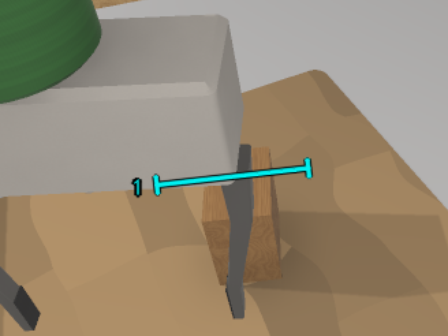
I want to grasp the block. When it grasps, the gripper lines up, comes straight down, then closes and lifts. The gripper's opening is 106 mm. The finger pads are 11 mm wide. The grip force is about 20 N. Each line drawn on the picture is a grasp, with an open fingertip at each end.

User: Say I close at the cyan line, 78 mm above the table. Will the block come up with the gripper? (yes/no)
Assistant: no
